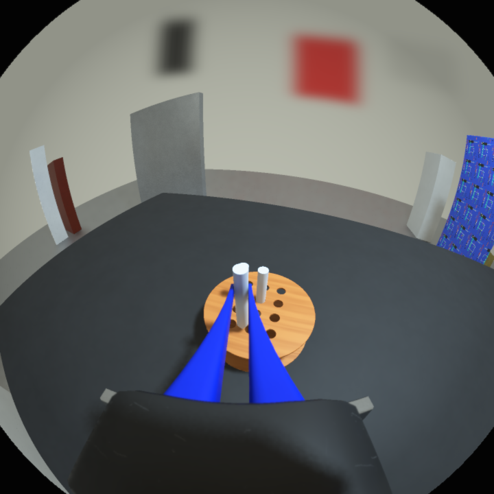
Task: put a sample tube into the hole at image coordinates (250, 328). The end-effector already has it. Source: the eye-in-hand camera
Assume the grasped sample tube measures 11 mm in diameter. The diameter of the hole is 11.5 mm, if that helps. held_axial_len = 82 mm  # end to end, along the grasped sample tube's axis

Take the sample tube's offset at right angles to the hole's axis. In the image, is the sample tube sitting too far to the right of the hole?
No
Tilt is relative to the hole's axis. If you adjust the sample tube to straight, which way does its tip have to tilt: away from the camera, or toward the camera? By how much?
Toward the camera, 3 degrees
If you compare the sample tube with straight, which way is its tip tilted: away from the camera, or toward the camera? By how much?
Away from the camera, 3 degrees
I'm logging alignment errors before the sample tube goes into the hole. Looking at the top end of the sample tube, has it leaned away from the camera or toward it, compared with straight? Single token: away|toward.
toward
